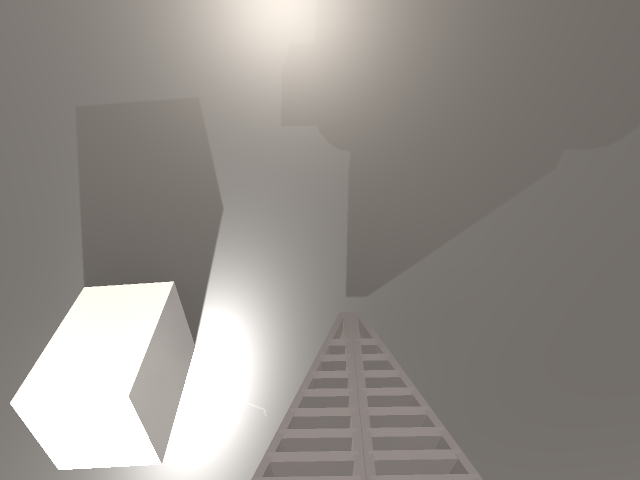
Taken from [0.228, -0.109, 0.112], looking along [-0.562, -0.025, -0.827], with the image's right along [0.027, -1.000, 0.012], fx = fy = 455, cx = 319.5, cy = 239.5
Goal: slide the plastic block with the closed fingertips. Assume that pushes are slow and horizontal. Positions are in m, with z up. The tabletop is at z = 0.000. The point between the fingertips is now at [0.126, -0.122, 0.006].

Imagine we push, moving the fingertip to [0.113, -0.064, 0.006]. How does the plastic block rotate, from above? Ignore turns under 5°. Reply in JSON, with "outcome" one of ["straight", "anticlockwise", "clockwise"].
{"outcome": "clockwise"}
